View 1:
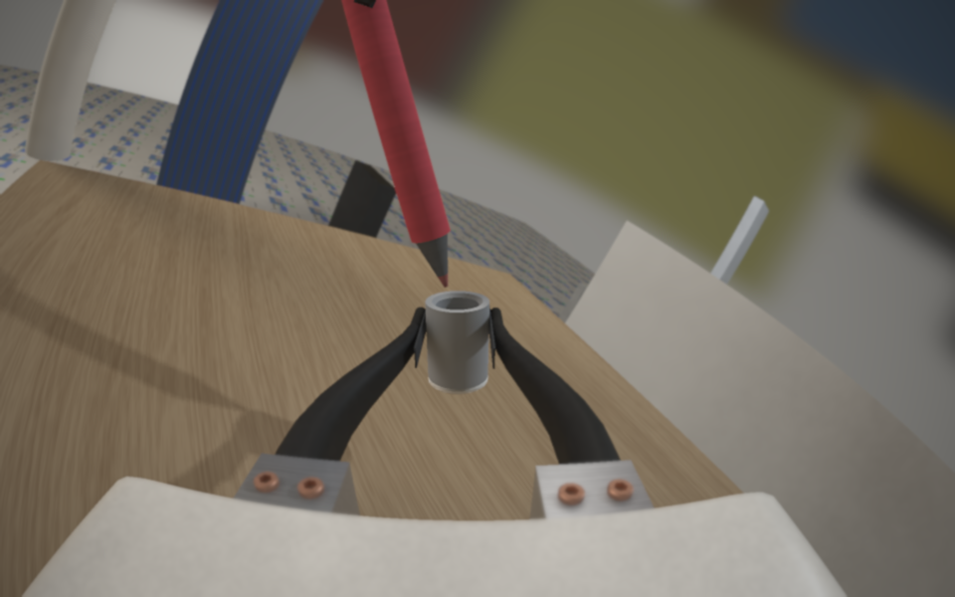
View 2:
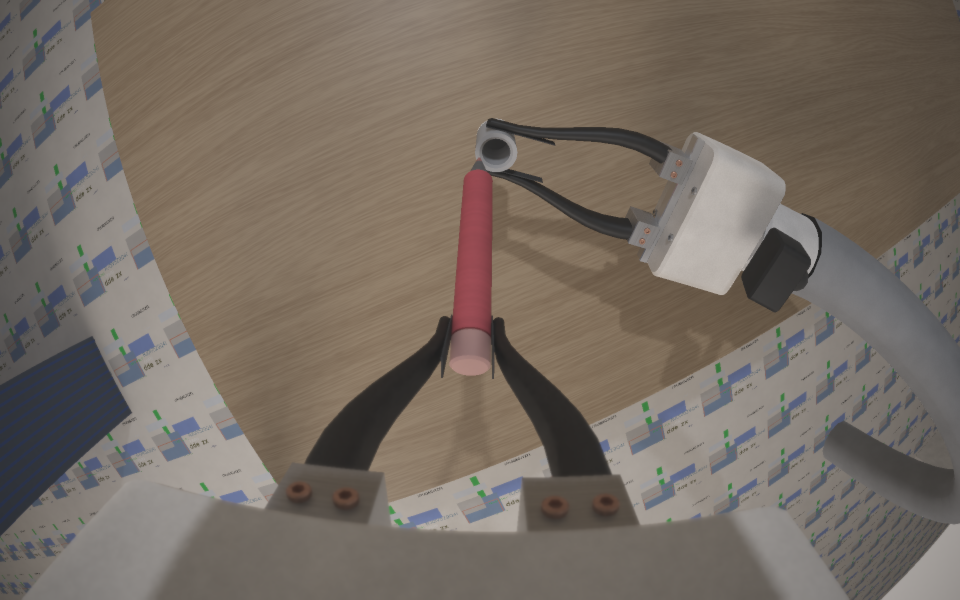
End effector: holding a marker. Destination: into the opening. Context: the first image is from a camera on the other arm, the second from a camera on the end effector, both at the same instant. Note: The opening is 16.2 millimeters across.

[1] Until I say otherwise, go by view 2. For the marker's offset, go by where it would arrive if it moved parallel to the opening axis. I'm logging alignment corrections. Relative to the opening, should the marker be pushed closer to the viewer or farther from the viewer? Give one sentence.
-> It should be pushed closer to the viewer.

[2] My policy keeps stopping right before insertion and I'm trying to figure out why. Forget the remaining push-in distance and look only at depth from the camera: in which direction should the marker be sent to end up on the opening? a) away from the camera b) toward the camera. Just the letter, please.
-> b

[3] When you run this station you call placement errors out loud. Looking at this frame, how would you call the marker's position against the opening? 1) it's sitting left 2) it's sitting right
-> 1

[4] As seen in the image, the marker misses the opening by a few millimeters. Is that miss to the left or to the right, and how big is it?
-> To the left, 10 mm

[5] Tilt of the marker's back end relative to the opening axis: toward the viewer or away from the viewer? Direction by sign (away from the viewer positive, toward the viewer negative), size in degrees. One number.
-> +15

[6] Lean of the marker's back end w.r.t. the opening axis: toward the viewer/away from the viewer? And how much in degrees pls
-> Away, 15 deg

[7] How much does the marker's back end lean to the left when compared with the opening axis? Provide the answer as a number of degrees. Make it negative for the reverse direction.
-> 0

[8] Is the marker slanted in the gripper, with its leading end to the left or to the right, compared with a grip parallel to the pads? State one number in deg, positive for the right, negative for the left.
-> 0
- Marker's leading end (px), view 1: (446, 286)
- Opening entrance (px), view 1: (457, 300)
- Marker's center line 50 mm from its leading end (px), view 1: (409, 161)
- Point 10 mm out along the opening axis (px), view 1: (457, 275)
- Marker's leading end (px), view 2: (479, 158)
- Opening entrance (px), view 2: (496, 152)
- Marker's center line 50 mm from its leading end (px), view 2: (476, 218)
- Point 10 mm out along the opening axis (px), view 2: (496, 158)
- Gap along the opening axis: 3 mm
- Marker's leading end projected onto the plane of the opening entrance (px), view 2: (479, 156)
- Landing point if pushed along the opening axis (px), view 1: (446, 293)

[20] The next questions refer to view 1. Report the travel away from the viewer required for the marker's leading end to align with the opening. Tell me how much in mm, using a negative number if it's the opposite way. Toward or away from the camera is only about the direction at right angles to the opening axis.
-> -9

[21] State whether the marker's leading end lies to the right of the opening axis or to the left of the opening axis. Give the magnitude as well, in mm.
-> Left, 4 mm

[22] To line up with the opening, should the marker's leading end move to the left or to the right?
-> Right

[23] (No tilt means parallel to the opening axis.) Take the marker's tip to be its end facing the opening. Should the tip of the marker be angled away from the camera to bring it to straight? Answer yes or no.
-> no

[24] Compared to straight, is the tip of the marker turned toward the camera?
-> No
